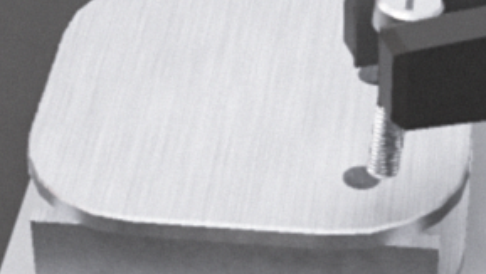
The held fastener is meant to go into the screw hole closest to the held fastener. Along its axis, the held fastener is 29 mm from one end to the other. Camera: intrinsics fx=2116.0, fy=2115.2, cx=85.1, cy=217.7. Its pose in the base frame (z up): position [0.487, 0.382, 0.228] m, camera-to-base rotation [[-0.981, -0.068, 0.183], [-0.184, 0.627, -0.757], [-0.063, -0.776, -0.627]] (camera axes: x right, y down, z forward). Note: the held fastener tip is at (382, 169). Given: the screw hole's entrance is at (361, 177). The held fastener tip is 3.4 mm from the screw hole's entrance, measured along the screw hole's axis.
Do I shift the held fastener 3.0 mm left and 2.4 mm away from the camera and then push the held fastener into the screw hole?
Not yet. Swing the held fastener's rear end 6° left and 2° towards the camera, pivoting on its bottom. Then make that move, and guide it straight in.
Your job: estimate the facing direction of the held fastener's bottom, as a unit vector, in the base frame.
[0.10, 0.05, -0.99]
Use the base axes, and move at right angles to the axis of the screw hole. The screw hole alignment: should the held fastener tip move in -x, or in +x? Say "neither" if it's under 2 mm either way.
+x
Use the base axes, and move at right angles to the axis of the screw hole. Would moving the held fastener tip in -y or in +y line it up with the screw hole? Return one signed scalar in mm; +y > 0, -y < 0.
-2.2
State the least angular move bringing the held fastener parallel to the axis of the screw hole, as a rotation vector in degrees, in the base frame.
[-3, 6, 0]
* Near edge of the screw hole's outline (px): (361, 189)
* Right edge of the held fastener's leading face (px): (398, 171)
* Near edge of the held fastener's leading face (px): (382, 179)
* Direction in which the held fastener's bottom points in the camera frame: [-0.05, 0.80, 0.60]
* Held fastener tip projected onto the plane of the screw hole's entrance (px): (381, 187)
